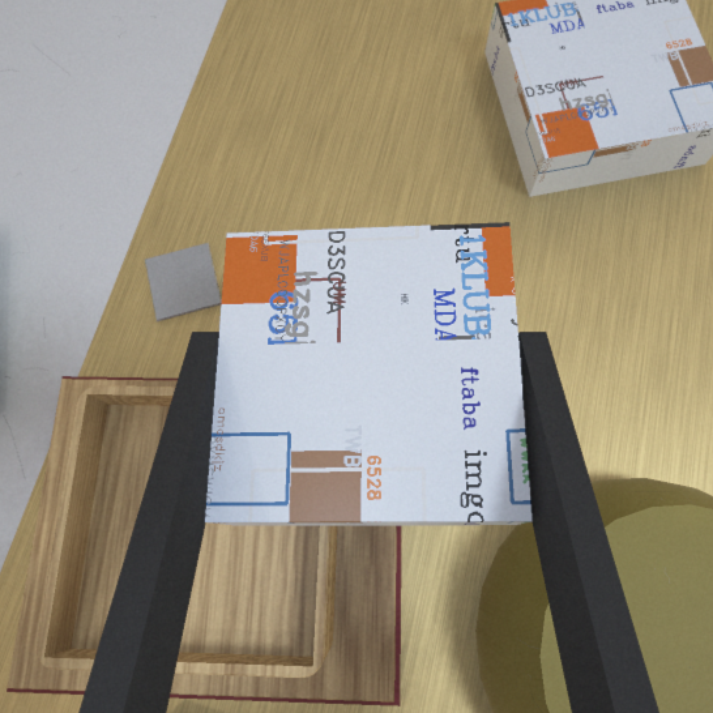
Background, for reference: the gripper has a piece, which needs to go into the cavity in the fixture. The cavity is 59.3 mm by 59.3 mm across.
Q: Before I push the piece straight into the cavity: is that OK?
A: No. Tilt the piece's back end 3.0° right, pivoting on its leading end. Move the piece 4.23 cm left and 2.80 cm down in the image. Then guide it straight in.
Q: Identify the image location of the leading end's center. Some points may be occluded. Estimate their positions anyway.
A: [373, 389]
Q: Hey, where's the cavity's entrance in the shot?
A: [192, 521]
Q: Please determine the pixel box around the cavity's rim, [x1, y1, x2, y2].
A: [43, 394, 325, 666]
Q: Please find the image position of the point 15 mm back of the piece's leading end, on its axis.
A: [367, 372]
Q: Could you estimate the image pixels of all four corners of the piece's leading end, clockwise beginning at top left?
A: [252, 274], [497, 266], [515, 525], [236, 525]
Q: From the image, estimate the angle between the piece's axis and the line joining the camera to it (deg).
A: 14.5
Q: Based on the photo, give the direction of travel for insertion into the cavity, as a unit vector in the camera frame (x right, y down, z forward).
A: [0.03, 0.29, 0.96]
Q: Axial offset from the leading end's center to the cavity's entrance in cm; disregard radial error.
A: 1.26 cm
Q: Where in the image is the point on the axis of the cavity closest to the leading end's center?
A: [174, 519]
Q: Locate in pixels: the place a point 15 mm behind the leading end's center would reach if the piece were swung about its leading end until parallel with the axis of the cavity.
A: [371, 372]
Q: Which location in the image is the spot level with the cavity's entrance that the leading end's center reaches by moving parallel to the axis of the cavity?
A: [374, 402]
